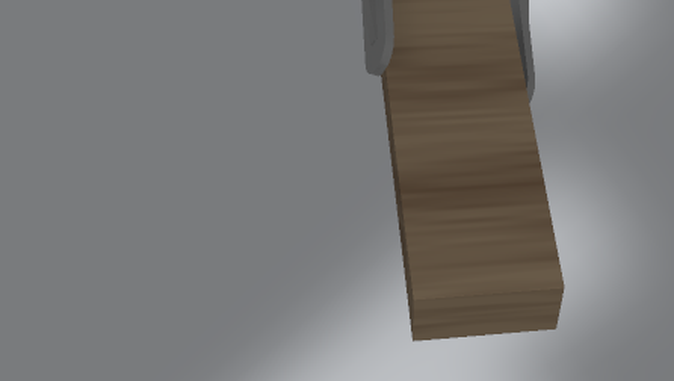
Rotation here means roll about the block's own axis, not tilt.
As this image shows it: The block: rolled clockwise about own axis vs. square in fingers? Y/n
no
